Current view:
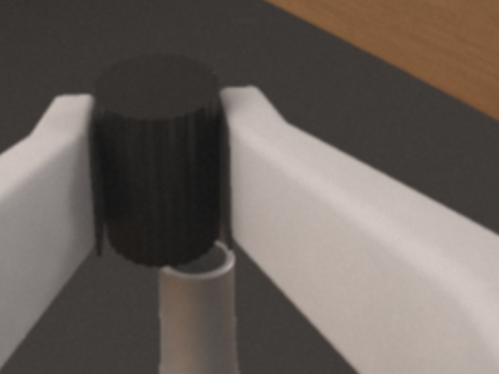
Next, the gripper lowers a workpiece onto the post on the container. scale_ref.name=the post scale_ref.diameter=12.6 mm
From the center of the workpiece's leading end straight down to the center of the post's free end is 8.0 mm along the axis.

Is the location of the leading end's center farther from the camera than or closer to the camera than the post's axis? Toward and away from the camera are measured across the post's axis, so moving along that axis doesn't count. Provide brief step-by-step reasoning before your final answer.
Leading end at x=163, y=229, post at x=195, y=257
Gap along the axis ≈ 8.0 mm
Pushed straight on, it lands at x=165, y=273
Its miss has a component of 14.5 px closer to the camera
Scale that way ≈ 3.35 px/mm
Offset = 14.5 / 3.35 = 4.3 mm
=> Closer
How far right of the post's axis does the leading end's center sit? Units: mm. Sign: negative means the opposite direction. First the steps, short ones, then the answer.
Leading end at x=163, y=229, post at x=195, y=257
Gap along the axis ≈ 8.0 mm
Pushed straight on, it lands at x=165, y=273
Its miss has a component of 30.7 px left
Scale that way ≈ 6.2 px/mm
Offset = 30.7 / 6.2 = 5.0 mm
=> -5.0
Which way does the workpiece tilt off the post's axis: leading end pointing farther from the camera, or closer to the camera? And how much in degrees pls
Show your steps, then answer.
If it were straight, the workpiece would be seen about 59° from end-on
It's seen about 50° from end-on
Its back end leans 59 - 50 = 9° closer to the camera, so its leading end points farther from the camera
=> Farther, 9 deg
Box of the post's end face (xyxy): [157, 237, 233, 278]
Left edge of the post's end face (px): x=157, y=258
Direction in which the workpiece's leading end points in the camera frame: [0.04, 0.82, 0.57]
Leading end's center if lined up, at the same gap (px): x=194, y=214
